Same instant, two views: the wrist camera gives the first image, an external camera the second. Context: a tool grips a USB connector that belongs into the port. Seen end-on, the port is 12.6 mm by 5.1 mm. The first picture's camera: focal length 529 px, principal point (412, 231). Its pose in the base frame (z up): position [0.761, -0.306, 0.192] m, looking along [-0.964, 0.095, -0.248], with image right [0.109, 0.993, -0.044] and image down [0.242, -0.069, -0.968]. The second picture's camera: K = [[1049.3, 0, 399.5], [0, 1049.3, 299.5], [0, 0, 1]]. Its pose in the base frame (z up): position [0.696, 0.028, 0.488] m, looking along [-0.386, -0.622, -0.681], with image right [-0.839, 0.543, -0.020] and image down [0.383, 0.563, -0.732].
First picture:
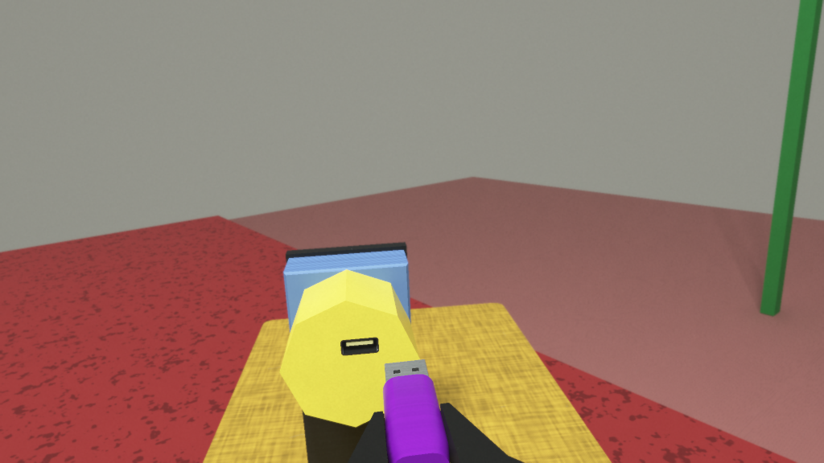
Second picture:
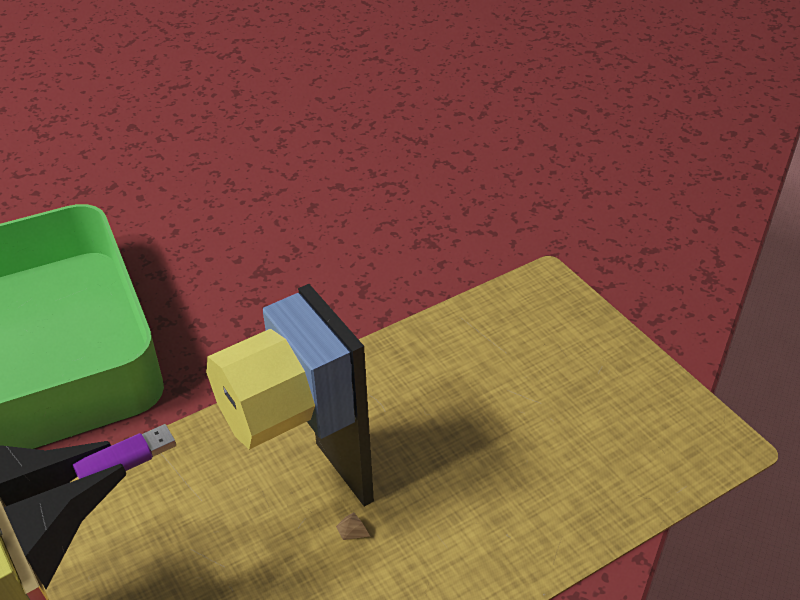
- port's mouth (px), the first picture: (359, 346)
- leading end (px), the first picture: (405, 367)
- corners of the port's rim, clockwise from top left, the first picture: (341, 341), (376, 338), (377, 351), (342, 354)
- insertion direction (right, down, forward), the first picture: [-0.11, -0.24, 0.96]
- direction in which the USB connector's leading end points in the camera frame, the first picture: [-0.09, -0.24, 0.97]
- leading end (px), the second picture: (171, 434)
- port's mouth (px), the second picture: (229, 398)
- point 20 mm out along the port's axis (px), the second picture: (192, 415)
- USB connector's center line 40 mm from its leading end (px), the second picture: (87, 472)
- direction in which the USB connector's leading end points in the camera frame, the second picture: [0.85, -0.37, 0.37]
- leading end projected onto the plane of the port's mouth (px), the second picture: (239, 402)
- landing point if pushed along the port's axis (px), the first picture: (395, 319)
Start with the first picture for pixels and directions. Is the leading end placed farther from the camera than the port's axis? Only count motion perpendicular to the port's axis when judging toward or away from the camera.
no
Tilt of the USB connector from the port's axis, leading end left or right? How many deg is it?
right, 1°
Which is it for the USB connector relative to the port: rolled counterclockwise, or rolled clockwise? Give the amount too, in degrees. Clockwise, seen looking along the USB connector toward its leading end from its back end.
counterclockwise, 2°
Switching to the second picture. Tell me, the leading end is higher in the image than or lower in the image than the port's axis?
lower
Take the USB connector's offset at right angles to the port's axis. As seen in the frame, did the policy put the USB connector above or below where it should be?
Below
